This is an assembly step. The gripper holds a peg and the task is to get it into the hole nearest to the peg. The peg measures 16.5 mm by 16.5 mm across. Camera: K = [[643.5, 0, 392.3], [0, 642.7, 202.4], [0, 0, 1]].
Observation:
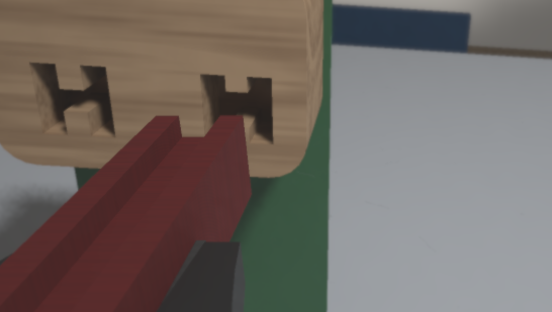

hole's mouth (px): (237, 110)
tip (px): (205, 155)
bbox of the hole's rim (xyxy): [200, 74, 273, 144]
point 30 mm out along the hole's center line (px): (208, 152)
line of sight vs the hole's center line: 22°
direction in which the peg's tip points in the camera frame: [0.01, -0.44, 0.90]
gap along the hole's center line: 49 mm
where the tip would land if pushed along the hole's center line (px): (253, 85)

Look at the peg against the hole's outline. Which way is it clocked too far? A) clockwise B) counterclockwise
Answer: B

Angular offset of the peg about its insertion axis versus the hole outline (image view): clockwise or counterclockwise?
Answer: counterclockwise

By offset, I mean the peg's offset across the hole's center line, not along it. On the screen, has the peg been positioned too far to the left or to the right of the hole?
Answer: It has been positioned too far to the right.

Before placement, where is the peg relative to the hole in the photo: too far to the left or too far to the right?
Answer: It's too far to the right.

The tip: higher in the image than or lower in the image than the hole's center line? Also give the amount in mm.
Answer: higher, 7 mm
